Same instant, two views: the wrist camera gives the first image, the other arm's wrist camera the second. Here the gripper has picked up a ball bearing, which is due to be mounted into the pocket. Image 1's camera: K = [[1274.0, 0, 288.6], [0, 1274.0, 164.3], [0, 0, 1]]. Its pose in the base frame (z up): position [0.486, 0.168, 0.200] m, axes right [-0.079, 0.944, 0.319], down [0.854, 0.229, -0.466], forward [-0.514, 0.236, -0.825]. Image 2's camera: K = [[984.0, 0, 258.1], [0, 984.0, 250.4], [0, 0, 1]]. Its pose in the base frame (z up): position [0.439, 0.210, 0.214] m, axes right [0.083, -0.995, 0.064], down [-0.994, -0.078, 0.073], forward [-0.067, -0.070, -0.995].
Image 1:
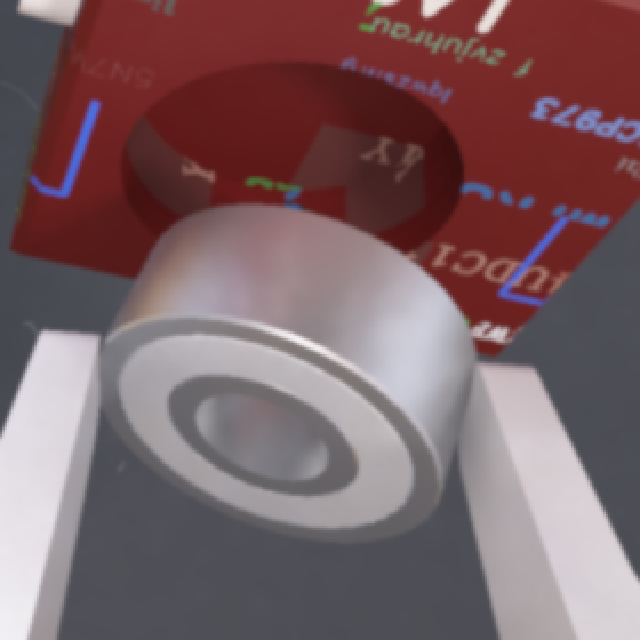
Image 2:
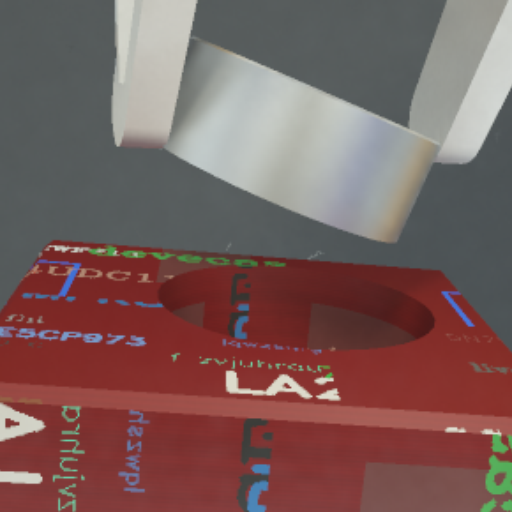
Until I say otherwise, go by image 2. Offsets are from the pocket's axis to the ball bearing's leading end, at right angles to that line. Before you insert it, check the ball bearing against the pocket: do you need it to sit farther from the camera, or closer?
Closer
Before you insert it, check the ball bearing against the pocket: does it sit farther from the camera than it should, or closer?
Farther
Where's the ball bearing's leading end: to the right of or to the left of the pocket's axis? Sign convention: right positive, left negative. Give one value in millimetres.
-3.9
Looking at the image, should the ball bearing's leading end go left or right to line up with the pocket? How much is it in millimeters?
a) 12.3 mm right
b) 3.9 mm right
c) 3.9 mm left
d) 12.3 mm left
b
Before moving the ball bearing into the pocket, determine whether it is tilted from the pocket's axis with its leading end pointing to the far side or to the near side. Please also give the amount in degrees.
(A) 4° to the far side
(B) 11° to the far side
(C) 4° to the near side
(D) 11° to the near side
C
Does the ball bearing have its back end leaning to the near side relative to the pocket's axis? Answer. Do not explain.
no
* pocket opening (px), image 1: (291, 182)
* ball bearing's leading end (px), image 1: (307, 328)
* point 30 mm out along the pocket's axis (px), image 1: (283, 472)
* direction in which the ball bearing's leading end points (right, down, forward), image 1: [0.33, -0.68, 0.66]
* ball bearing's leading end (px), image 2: (274, 186)
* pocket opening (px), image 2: (296, 302)
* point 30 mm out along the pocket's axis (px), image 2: (323, 43)
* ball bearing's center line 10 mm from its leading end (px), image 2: (308, 109)
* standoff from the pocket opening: 12.7 mm
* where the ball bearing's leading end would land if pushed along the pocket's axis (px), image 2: (264, 289)
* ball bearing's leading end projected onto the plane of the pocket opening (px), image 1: (309, 218)
